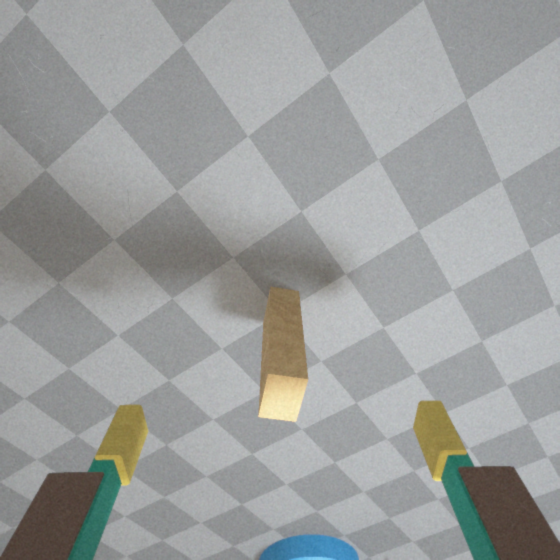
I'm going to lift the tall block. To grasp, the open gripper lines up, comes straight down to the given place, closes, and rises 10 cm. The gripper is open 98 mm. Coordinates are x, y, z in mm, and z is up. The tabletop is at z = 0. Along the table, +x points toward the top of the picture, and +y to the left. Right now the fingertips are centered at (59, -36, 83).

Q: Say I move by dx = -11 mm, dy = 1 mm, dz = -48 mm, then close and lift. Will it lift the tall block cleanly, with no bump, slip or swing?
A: Yes.

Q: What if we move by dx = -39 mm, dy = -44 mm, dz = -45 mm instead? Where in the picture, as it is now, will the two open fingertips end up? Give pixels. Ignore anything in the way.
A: (269, 402) and (458, 400)

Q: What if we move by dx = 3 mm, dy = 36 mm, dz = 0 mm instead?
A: (44, 412) and (317, 408)
